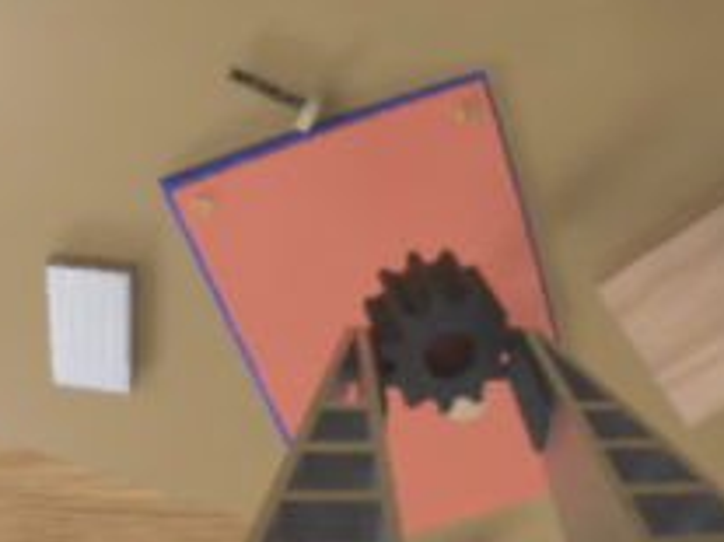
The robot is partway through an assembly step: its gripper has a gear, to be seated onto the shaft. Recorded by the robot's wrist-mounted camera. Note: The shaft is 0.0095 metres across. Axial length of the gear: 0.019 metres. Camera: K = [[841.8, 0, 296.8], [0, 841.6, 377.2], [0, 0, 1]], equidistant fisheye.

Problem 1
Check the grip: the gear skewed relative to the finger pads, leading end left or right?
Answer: left
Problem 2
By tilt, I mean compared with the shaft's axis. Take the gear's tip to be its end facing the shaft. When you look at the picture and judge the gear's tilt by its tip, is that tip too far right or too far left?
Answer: The tip is too far left.
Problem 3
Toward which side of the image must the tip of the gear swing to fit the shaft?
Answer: Right
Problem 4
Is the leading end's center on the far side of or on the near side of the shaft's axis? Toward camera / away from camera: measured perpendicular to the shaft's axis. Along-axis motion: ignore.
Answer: near side
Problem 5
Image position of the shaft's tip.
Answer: (464, 402)
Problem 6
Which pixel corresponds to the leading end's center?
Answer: (426, 306)
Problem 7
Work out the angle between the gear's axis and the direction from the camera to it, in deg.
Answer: 31
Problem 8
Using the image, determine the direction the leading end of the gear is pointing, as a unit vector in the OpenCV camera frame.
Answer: [-0.10, -0.54, 0.84]
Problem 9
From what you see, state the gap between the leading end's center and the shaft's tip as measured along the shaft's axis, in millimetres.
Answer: 1.4
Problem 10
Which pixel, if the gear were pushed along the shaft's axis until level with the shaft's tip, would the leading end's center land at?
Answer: (425, 303)
